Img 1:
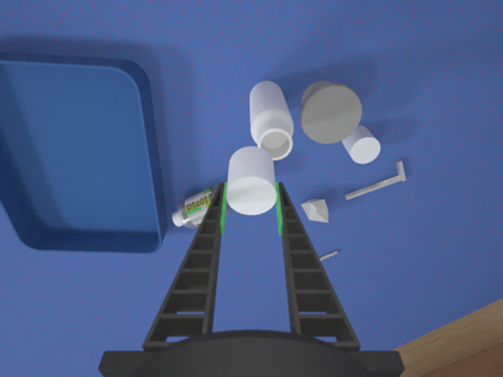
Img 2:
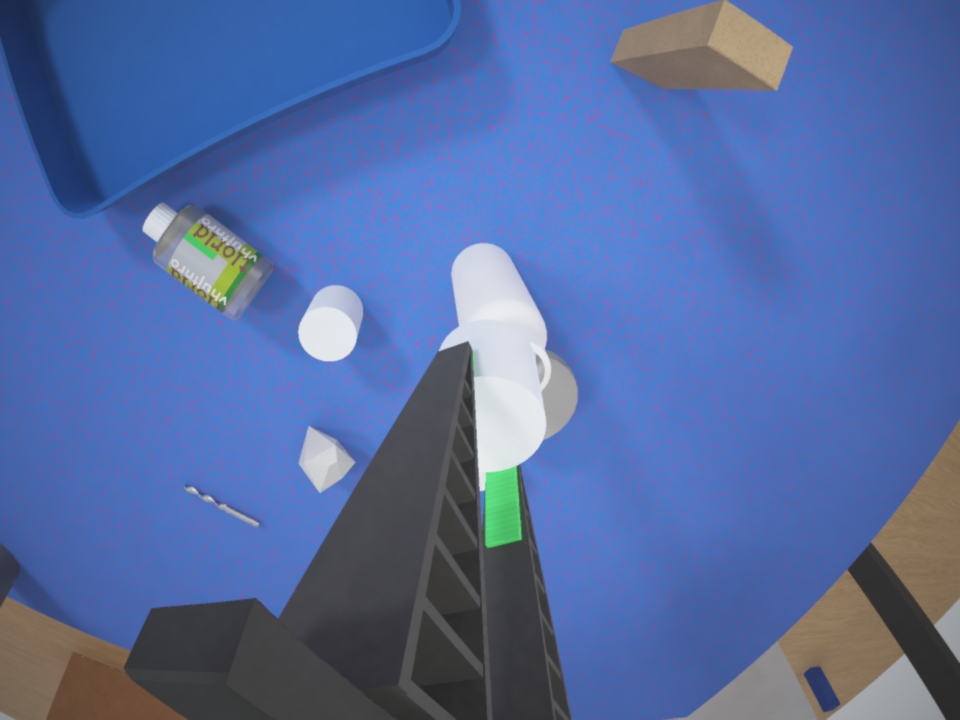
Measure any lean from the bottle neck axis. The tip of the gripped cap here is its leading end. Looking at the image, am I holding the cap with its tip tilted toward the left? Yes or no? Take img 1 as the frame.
No
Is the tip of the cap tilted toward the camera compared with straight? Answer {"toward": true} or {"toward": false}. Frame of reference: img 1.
{"toward": true}
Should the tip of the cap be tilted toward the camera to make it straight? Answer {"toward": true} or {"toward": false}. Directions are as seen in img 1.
{"toward": false}
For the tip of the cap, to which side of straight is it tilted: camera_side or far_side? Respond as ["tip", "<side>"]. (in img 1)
["tip", "camera_side"]
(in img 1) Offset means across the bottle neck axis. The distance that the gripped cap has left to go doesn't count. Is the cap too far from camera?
Yes
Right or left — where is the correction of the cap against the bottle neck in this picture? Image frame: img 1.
Right
